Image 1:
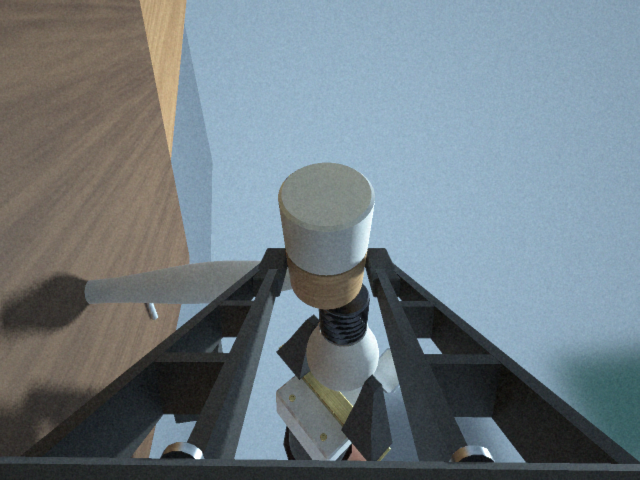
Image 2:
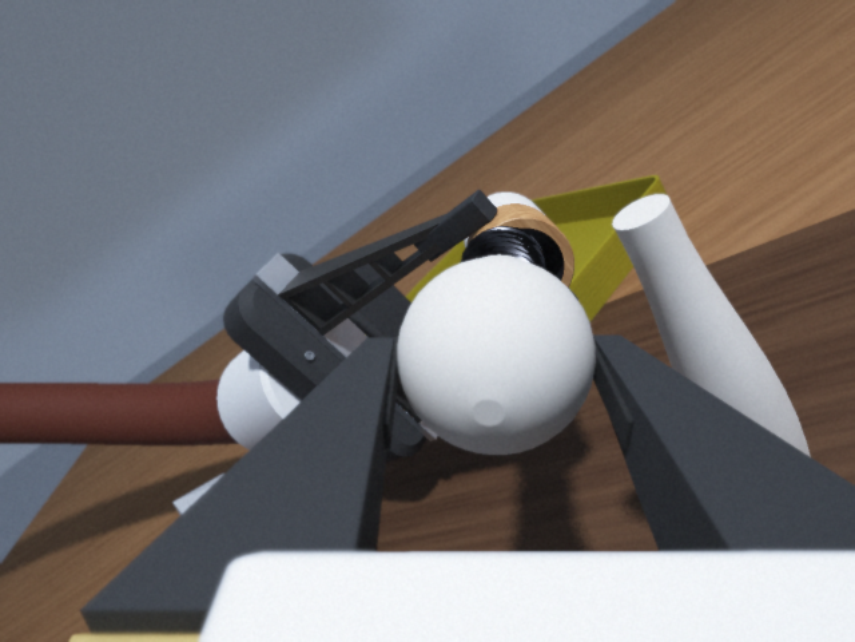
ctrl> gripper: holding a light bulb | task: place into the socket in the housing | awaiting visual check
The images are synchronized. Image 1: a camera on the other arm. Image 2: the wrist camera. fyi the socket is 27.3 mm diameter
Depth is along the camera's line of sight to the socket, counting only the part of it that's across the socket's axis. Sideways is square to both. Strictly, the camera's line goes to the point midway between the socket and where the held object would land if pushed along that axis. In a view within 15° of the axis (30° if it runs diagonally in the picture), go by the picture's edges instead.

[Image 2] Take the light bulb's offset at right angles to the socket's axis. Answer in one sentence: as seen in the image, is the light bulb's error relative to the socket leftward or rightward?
Its error is leftward.
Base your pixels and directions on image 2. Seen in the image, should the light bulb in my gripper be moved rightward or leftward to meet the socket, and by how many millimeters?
Rightward, 5 mm
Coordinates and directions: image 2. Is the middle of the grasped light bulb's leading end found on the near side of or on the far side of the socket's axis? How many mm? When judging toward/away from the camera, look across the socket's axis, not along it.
Near side, 8 mm
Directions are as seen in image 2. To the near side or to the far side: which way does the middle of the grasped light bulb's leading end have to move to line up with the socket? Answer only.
Far side
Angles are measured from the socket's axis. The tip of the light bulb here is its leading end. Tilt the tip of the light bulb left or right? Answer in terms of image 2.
Left
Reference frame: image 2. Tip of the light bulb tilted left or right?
Right
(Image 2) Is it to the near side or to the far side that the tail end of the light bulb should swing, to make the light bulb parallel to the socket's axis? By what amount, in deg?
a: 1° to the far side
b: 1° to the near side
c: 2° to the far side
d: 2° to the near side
d
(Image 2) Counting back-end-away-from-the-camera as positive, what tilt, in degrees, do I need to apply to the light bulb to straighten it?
-2 degrees
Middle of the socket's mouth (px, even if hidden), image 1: (326, 277)
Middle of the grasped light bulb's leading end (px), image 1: (344, 294)
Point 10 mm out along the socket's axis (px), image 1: (326, 287)
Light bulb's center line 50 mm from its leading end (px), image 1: (342, 349)
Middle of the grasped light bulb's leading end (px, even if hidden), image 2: (503, 265)
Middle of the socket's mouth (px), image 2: (522, 269)
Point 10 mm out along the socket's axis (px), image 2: (527, 278)
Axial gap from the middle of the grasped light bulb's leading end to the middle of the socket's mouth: 12 mm
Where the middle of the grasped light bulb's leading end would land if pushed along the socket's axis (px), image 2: (499, 255)
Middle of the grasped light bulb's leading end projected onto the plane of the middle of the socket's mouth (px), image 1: (344, 281)
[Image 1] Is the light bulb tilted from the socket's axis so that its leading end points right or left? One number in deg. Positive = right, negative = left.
-1
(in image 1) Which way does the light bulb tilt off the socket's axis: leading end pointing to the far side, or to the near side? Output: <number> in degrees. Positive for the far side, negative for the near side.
+10
